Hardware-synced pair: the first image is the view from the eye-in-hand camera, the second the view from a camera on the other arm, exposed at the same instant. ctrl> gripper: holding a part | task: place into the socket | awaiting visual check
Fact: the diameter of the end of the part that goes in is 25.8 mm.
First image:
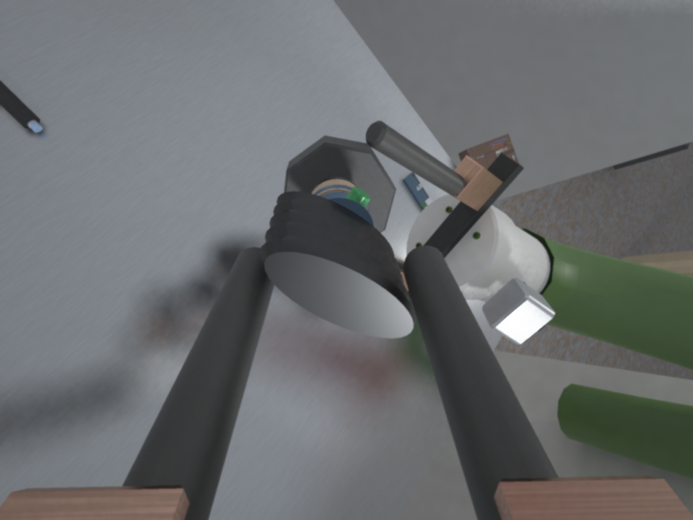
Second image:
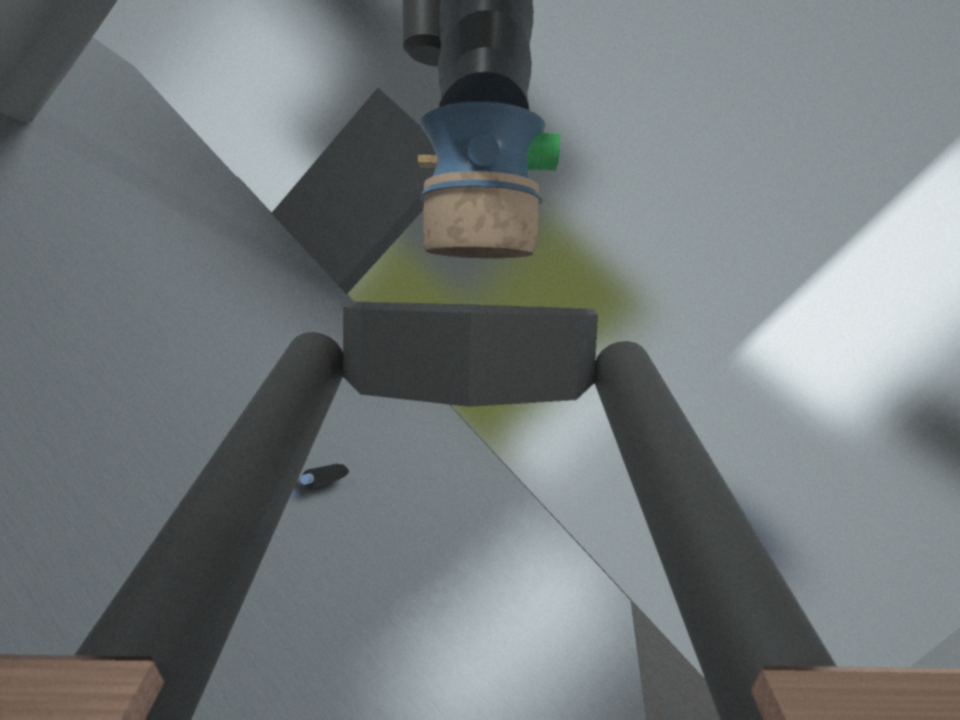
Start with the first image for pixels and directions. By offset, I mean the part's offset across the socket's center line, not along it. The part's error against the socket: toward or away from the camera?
Toward
